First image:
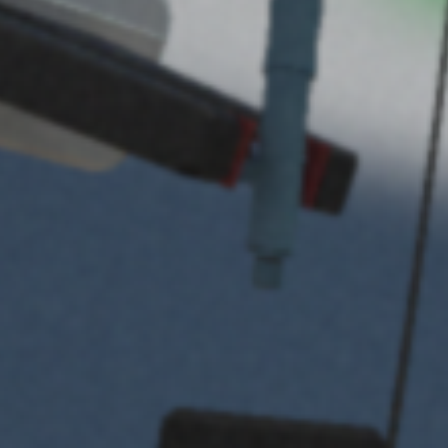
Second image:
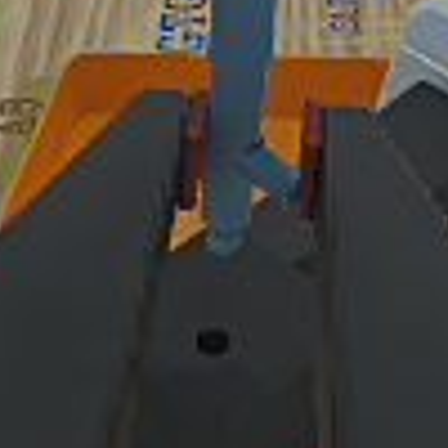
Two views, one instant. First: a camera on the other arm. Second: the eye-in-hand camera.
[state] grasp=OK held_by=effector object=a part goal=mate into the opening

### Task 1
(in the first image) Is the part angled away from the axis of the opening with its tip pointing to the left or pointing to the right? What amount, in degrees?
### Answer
Left, 0.1°
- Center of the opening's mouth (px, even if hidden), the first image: (252, 417)
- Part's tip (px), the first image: (265, 287)
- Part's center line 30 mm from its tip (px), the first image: (289, 73)
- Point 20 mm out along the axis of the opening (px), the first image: (268, 271)
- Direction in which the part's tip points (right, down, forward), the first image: [-0.10, 0.99, -0.10]
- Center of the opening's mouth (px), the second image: (213, 341)
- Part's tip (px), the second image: (222, 243)
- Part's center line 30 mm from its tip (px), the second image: (239, 53)
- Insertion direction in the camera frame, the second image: [-0.10, 0.86, 0.49]
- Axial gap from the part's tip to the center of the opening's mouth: 18 mm
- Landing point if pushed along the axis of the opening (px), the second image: (214, 342)
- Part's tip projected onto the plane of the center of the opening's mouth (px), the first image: (251, 417)

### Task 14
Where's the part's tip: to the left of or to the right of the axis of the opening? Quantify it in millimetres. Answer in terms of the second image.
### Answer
0 mm
